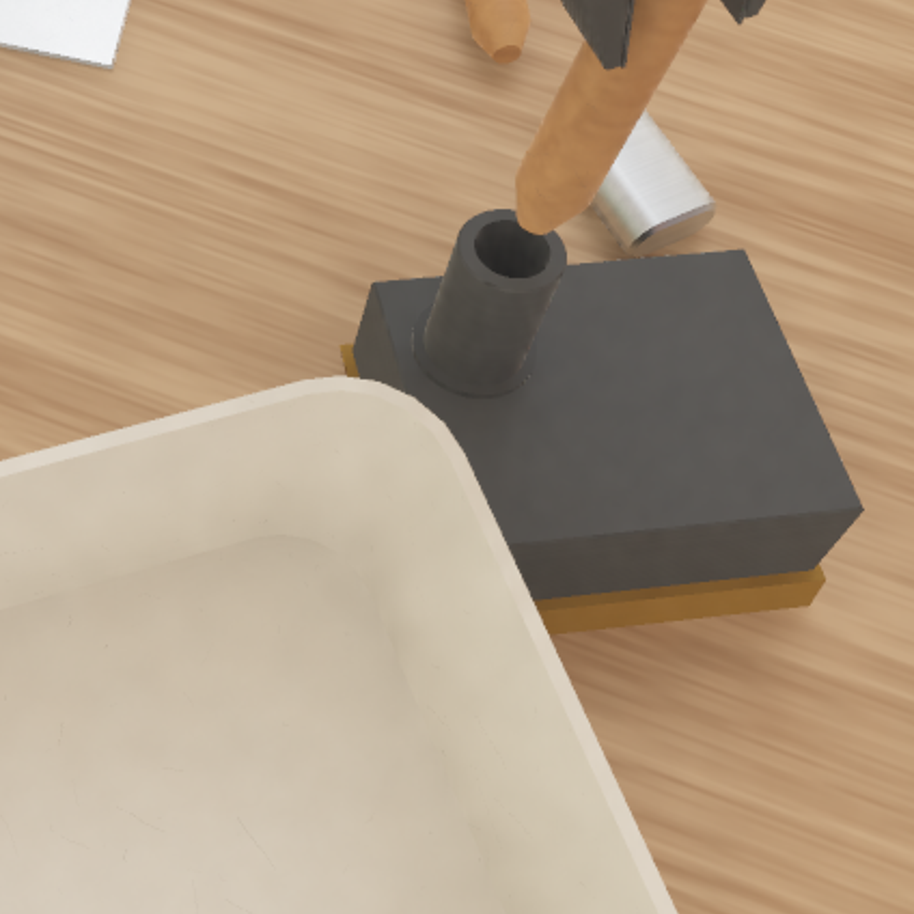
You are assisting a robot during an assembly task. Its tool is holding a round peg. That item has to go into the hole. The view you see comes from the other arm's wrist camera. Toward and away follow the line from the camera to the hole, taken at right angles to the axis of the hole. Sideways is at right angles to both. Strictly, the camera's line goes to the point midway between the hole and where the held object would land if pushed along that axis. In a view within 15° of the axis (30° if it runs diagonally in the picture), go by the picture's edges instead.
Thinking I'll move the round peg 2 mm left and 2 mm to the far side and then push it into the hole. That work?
Not yet. Swing the round peg's tail end 5.4° left and 7.5° to the near side, pivoting on its tip. Then make that move, and guide it straight in.
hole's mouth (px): (512,248)
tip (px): (534,221)
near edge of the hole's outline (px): (501,275)
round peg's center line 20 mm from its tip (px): (587,124)
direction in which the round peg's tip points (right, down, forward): [-0.17, 0.58, 0.80]
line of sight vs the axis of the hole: 43.7°
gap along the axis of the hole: 10 mm
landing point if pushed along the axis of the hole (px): (518,261)
